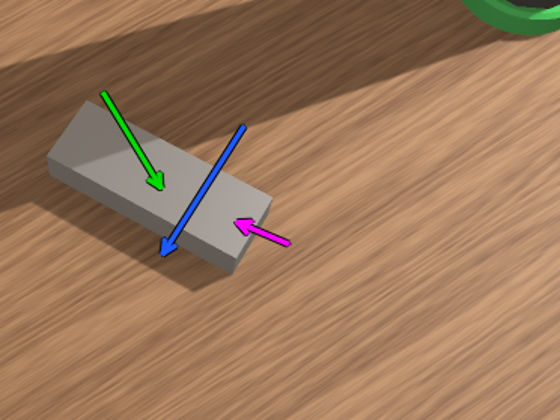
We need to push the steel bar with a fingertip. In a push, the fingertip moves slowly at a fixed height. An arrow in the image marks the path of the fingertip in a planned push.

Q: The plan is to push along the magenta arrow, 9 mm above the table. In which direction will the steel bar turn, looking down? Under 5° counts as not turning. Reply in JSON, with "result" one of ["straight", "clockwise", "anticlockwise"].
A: {"result": "straight"}
